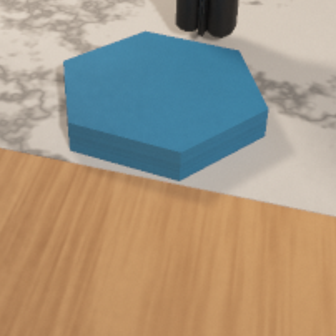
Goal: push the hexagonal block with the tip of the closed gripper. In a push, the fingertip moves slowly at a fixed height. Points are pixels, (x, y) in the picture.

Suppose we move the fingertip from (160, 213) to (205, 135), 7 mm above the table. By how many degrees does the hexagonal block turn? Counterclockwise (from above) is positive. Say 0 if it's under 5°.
18

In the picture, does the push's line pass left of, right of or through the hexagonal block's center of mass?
Right of it

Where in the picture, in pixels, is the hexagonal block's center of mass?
(160, 97)
